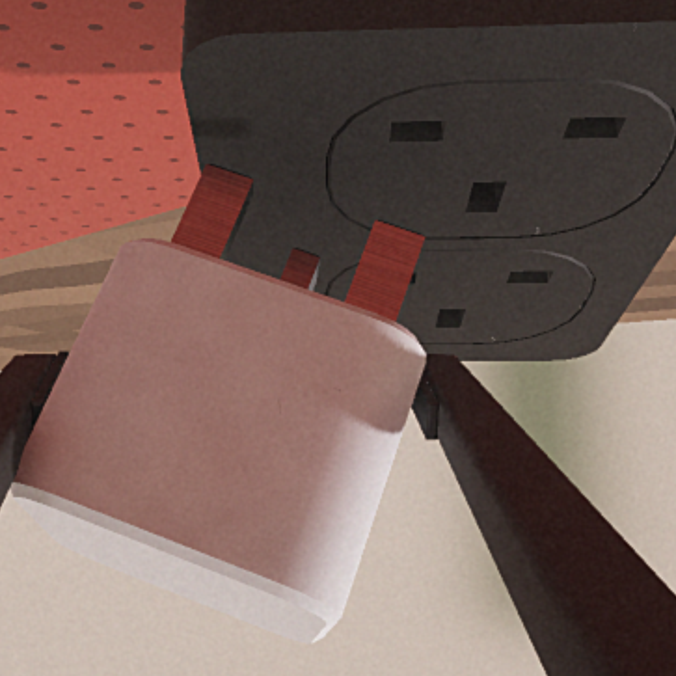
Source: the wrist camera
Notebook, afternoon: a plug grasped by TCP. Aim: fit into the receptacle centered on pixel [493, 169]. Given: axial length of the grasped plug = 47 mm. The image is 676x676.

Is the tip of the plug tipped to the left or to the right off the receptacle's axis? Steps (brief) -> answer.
Tip at [309, 238]
30 mm back along its center line: [227, 444]
If it were straight, that would be at [309, 458]
The difference has a component of 81.8 px to the left
At about 8.17 px/mm, that's 81.8 / 8.17 = 10.0 mm
Its rear end leans asin(10.0 / 30) = 19° that way, so its tip points to the right
So: Right

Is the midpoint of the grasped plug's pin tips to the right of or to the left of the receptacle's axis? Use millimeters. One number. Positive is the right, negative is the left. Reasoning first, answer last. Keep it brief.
Tip at [309, 238], receptacle at [493, 169]
Gap along the axis ≈ 10.4 mm
Pushed straight in, it lands at [309, 170]
Its miss has a component of 184.3 px to the left
Scale that way ≈ 7.45 px/mm
Offset = 184.3 / 7.45 = 24.7 mm
So: -24.7

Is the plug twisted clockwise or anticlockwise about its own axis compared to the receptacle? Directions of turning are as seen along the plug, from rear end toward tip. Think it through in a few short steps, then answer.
Across its tip, its midline runs from [210, 204] to [411, 273]
Matched to the receptacle, that would run from [210, 208] to [412, 269]
So it's rolled about 4° clockwise
So: Clockwise
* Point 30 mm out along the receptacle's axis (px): [512, 378]
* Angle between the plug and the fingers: 55°
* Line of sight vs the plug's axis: 64°
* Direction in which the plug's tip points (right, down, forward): [0.36, -0.86, 0.36]
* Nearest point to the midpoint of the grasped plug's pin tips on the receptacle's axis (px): [499, 237]
